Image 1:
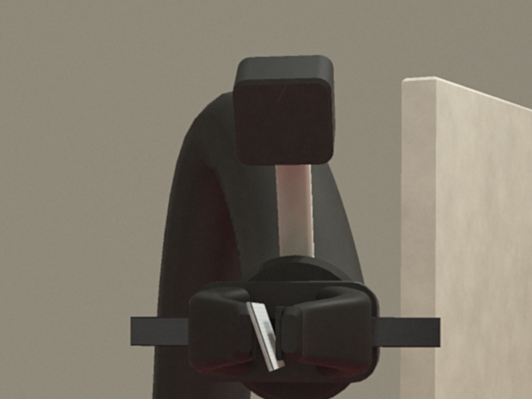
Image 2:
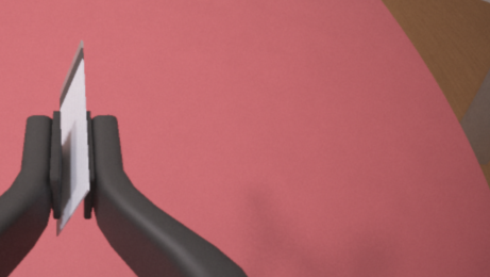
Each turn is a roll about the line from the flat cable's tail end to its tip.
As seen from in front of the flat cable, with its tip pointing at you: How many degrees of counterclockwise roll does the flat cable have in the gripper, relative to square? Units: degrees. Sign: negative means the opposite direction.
19
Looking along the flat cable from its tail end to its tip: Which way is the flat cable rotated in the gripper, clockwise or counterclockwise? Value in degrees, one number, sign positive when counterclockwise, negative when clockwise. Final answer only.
-19
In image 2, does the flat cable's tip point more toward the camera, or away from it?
Away
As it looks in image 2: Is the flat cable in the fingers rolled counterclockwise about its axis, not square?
No
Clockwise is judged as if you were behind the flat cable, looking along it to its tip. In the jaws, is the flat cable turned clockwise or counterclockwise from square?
Clockwise
